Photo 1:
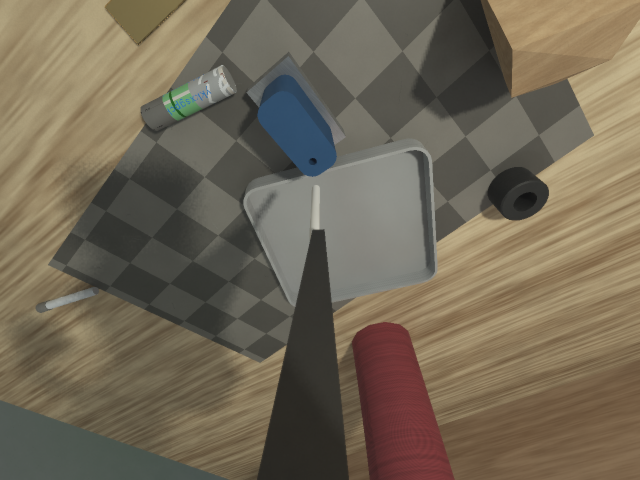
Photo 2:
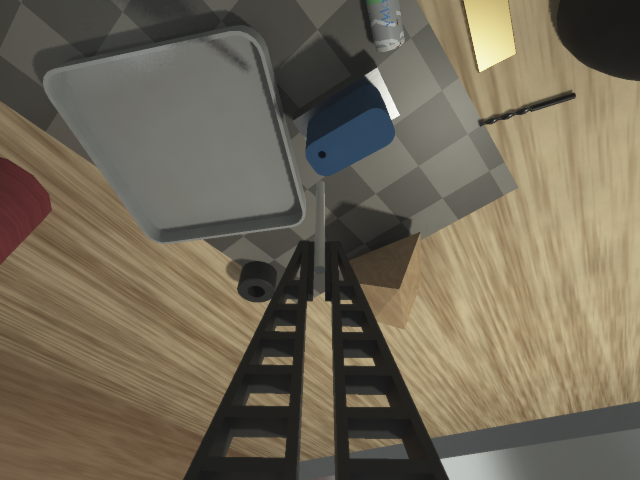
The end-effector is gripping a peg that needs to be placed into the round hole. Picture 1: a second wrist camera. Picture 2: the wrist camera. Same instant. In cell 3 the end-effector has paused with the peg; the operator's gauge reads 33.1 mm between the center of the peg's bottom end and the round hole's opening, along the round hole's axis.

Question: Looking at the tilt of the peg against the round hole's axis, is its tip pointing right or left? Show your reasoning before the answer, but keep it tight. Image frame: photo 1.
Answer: Tip at (315, 188)
30 mm back along its center line: (314, 219)
If it were straight, that would be at (318, 218)
The difference has a component of 3.9 px left
At about 2.04 px/mm, that's 3.9 / 2.04 = 1.9 mm
Its back end leans asin(1.9 / 30) = 4° that way, so its tip points right
So: right
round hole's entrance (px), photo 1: (312, 161)
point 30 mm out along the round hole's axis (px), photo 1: (314, 184)
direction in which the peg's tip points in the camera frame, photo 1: [0.01, -0.62, 0.78]
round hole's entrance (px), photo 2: (321, 154)
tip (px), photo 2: (320, 184)
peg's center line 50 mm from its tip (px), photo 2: (319, 240)
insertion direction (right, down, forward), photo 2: [0.00, -0.67, 0.74]
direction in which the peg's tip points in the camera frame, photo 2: [0.01, -0.62, 0.78]
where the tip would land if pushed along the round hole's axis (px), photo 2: (320, 155)
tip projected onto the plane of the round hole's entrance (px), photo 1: (313, 162)

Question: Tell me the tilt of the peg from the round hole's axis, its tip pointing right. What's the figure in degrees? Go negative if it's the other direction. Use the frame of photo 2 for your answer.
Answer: 0
